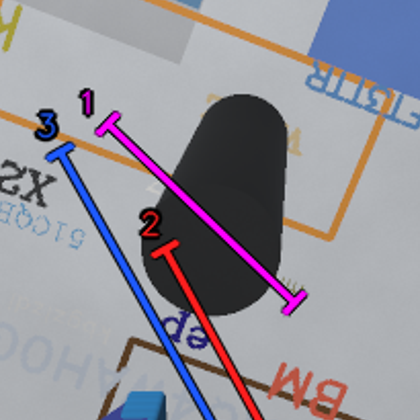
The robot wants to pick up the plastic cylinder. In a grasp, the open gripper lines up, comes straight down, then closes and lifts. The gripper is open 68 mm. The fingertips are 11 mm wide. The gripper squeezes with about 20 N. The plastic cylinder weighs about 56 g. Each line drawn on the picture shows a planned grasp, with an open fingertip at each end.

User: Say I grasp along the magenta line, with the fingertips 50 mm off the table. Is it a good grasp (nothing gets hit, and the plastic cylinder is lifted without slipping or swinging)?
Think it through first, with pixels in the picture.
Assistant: Open fingertips: (107, 124) and (294, 302)
Way in: clear.
The fingers overlap it by 46 mm from their tips.
Width at the pads: 26 mm
Once gripped, the pads press on it about 20° from head-on.
Weight: about 56 g
Center of mass: (230, 182), 11 mm horizontally from the middle of where it's gripped
The pads can hold that.
Answer: Yes
